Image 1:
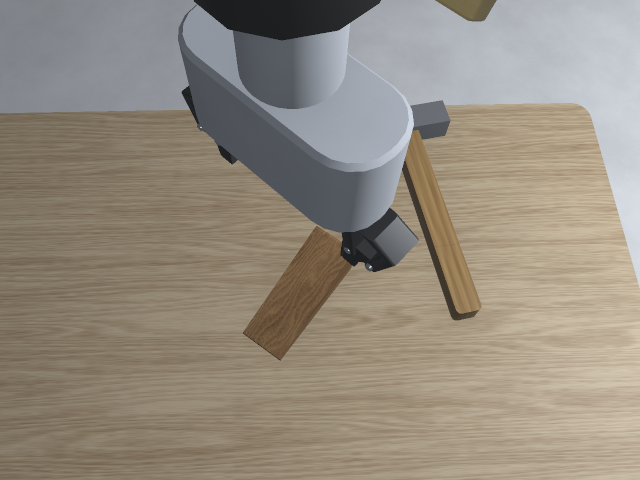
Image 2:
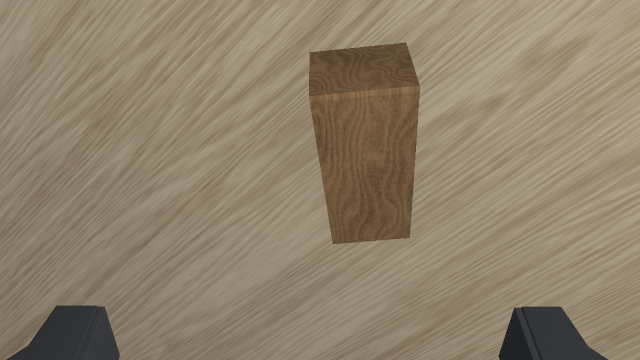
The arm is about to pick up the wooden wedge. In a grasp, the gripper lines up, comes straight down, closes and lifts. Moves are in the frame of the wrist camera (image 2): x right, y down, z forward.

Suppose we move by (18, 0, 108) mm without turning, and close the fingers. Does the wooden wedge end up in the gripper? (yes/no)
no

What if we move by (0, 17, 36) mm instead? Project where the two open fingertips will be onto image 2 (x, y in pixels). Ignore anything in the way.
(158, 357) and (465, 358)

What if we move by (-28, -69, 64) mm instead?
(98, 75) and (362, 77)

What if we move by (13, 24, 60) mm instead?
(216, 355) and (485, 355)

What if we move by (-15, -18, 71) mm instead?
(144, 225) and (398, 226)

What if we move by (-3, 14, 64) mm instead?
(173, 323) and (436, 324)
